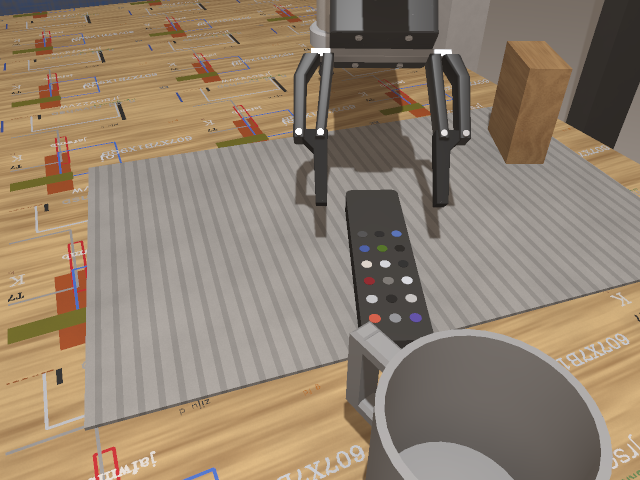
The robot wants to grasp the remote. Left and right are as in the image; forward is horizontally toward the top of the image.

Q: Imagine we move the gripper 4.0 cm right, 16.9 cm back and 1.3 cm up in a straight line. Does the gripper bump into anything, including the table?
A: Yes.
